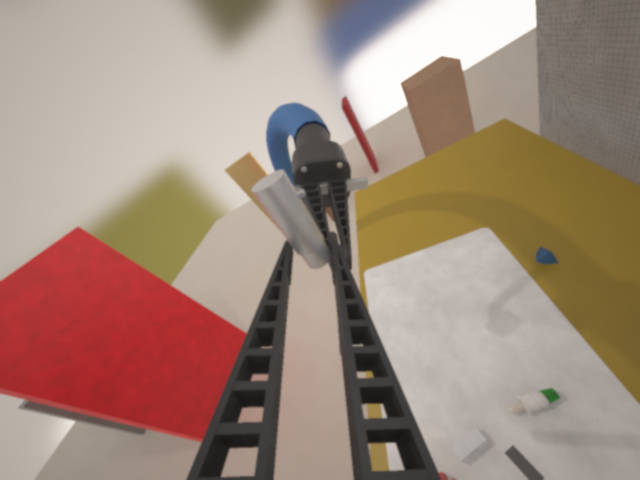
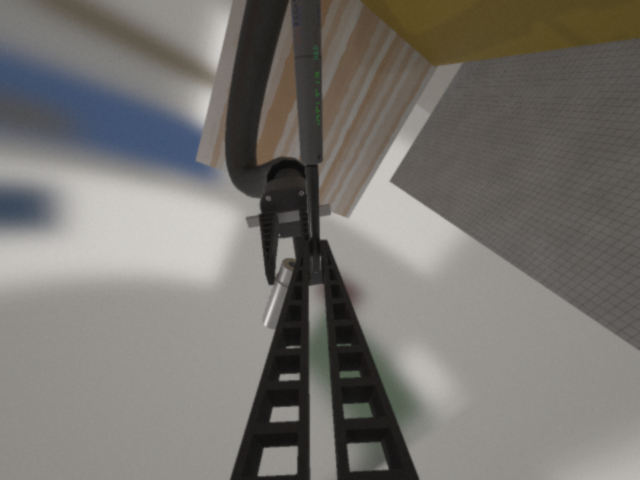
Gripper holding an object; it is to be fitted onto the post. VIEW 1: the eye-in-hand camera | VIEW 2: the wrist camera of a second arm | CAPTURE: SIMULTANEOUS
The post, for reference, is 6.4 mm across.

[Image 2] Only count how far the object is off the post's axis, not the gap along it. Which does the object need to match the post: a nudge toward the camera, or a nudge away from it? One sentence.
It needs a nudge toward the camera.

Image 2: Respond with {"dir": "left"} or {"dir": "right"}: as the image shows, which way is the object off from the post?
{"dir": "left"}

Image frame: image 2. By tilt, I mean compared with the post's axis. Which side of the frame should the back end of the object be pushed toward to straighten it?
Right

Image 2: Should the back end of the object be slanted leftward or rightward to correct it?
It should be slanted rightward.

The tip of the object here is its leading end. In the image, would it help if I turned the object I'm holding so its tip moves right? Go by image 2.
No
